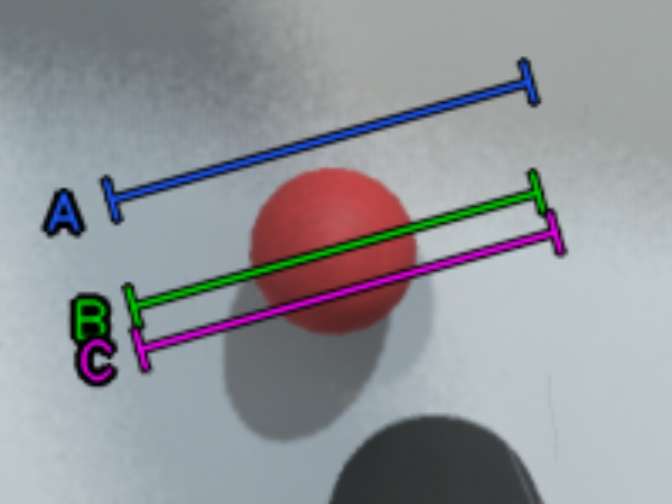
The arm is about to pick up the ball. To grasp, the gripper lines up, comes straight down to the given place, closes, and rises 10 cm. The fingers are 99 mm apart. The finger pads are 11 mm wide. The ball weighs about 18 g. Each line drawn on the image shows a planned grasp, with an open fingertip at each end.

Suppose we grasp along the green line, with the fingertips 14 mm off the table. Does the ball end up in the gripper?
Yes
